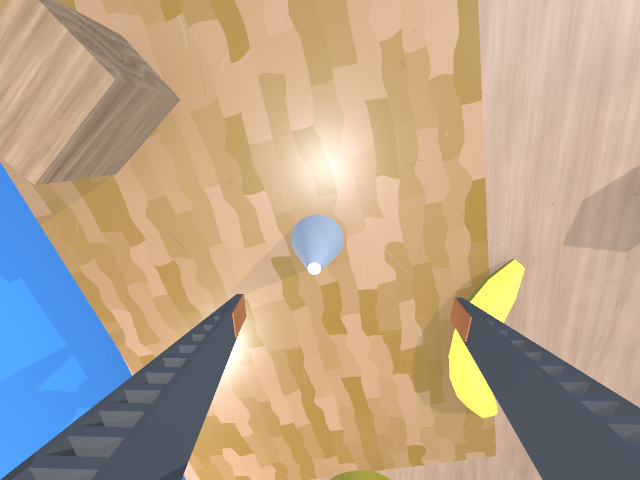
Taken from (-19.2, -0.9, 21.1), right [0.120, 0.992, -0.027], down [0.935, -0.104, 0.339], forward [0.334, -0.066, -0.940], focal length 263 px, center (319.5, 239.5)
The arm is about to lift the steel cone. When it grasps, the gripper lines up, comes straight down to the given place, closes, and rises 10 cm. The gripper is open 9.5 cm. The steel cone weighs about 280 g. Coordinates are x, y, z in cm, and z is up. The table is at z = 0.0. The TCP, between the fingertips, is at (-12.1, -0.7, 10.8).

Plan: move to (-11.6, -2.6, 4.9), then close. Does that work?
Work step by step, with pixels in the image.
Open fingertips: (244, 264) and (383, 266)
Their height above the table: 4.9 cm
Way in: clear.
The fingers overlap it by 0.6 cm from their tips.
Width at the pads: 1.2 cm
Once gripped, the pads press on it about 20° from head-on.
Weight: about 280 g
Center of mass: (316, 247), 0.1 cm horizontally from the middle of where it's gripped
The pads can hold that.
Answer: Yes

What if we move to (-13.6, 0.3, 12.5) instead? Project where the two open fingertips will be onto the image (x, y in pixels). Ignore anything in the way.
(249, 295) and (501, 299)

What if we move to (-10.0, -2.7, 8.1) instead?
(233, 312) and (394, 315)

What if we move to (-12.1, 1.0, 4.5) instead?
(297, 250) and (437, 252)

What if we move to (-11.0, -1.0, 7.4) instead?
(261, 289) and (421, 291)
